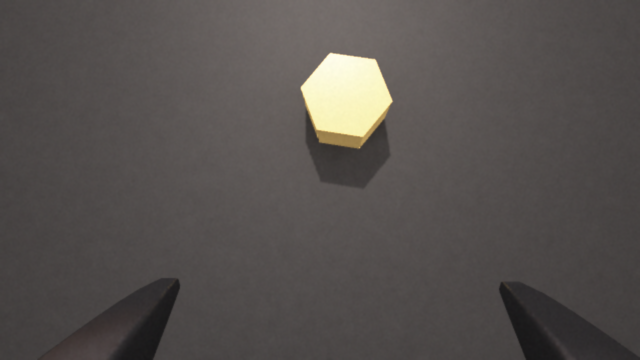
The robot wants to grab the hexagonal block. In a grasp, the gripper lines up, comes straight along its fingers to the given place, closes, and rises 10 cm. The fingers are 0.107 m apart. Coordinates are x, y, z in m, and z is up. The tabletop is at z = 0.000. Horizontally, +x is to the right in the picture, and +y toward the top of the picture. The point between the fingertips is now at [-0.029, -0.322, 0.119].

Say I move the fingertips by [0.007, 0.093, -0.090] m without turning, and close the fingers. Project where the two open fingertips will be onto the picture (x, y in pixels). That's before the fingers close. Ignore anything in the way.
[259, 102] and [437, 99]

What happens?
It's held firmly, and lifts cleanly.
